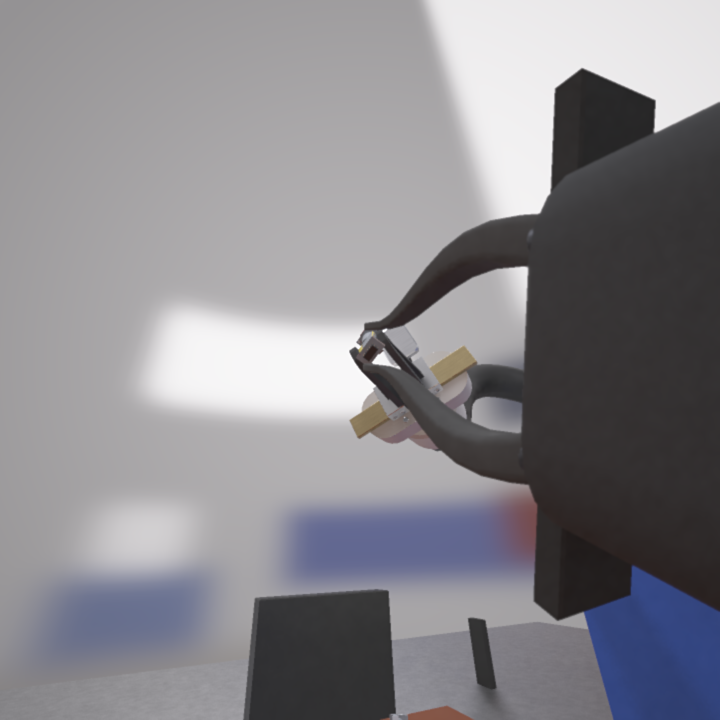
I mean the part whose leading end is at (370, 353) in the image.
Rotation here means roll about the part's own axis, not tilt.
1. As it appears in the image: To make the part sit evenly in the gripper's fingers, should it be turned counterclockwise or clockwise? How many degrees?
clockwise, 19.0°
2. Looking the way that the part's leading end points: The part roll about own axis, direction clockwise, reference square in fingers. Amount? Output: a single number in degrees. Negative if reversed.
19.0
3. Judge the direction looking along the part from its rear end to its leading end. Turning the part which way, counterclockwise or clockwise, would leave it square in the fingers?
counterclockwise
